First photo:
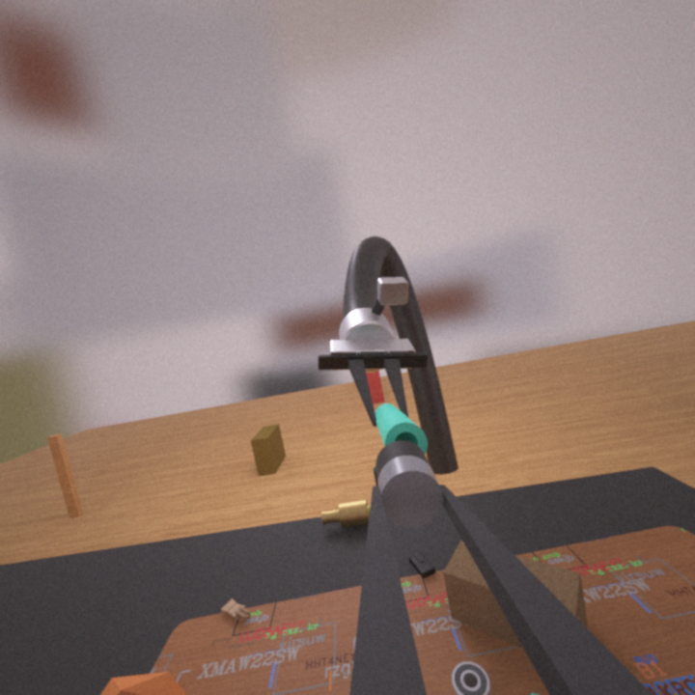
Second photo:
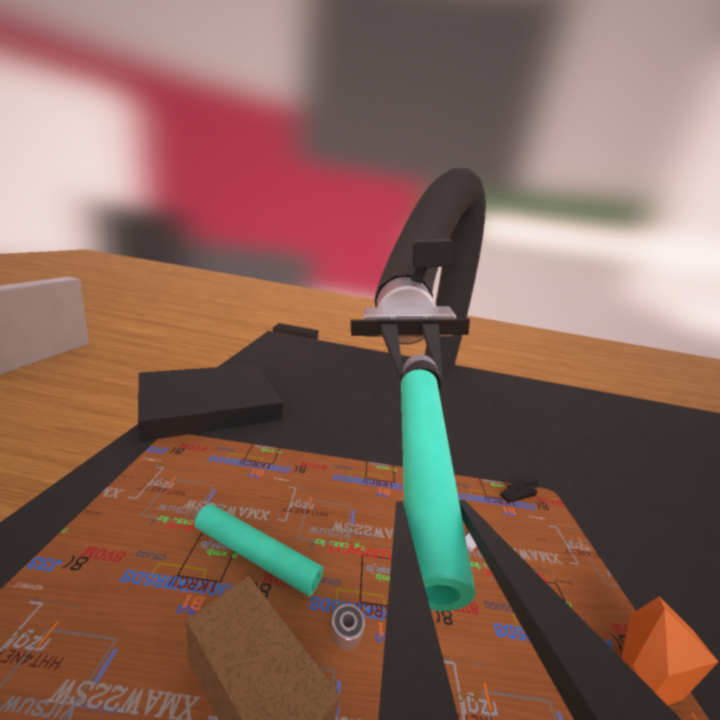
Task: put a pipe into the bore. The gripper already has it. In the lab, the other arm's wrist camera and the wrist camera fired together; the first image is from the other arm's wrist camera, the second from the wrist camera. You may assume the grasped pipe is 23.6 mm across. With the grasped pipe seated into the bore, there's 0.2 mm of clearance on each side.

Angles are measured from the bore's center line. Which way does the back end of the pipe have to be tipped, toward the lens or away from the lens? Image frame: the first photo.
Toward the lens

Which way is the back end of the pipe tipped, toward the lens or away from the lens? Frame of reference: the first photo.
Away from the lens

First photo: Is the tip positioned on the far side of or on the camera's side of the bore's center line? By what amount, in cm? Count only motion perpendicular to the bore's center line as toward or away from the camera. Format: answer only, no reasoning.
Camera's side, 0.4 cm

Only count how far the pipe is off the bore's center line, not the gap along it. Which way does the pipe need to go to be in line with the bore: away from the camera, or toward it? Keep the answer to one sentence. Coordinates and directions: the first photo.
It needs to go away from the camera.
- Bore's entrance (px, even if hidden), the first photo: (401, 464)
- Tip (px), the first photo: (406, 443)
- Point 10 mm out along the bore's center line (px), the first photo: (398, 455)
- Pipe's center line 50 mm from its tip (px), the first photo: (396, 429)
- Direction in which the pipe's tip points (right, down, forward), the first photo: [-0.03, -0.09, -1.00]
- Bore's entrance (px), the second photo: (423, 385)
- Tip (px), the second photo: (418, 384)
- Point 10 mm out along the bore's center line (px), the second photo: (425, 390)
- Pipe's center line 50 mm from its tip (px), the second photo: (424, 437)
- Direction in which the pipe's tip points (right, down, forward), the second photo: [0.08, -0.51, 0.86]
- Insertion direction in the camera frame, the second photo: [0.07, -0.30, 0.95]
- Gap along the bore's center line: 1.3 cm
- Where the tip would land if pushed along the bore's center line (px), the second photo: (417, 377)
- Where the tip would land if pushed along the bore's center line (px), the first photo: (410, 454)
